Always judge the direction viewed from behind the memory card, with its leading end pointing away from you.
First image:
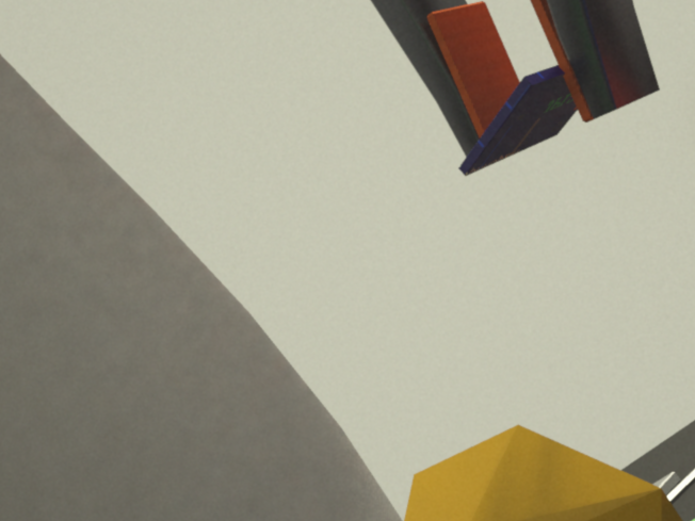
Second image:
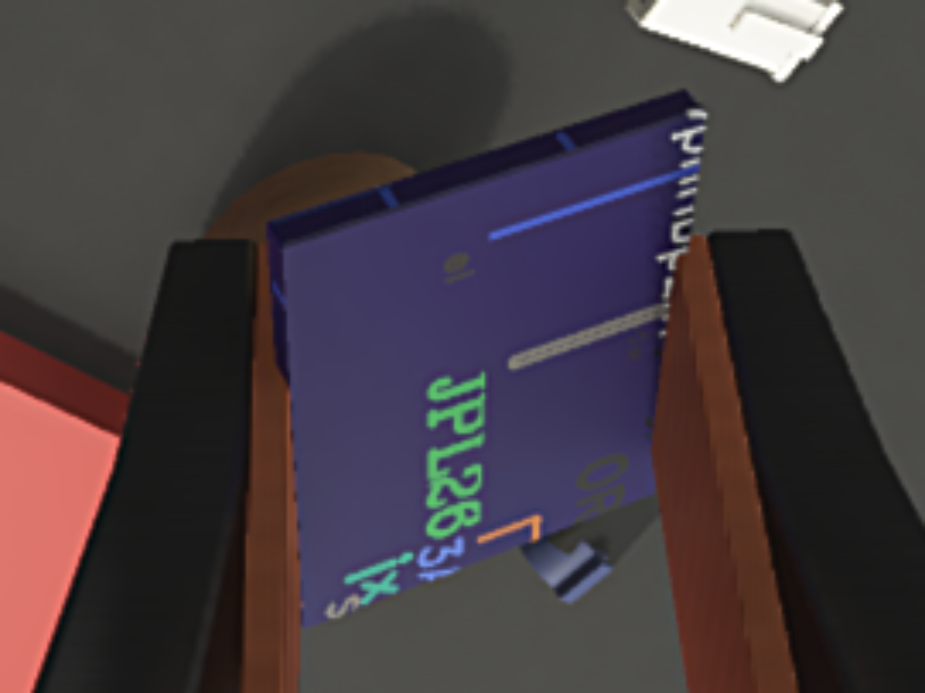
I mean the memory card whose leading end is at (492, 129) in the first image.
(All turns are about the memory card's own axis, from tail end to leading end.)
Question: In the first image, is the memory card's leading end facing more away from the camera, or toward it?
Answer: Toward
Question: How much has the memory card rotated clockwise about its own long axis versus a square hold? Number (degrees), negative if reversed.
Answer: +24
